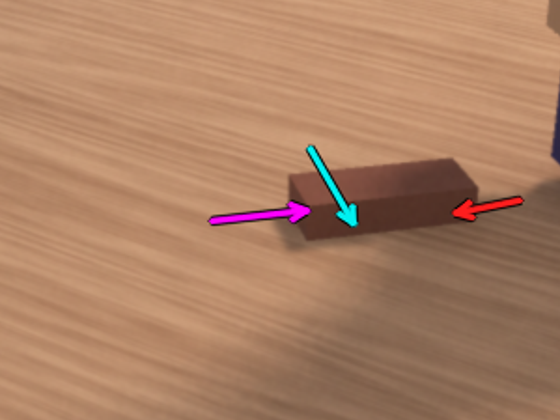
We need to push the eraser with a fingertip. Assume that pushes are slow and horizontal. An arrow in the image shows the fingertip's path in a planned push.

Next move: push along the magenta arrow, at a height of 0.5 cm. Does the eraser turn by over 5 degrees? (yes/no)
no

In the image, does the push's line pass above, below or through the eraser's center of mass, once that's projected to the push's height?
Through it

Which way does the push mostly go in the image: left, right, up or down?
right

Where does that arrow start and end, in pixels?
From (212, 221) to (306, 210)
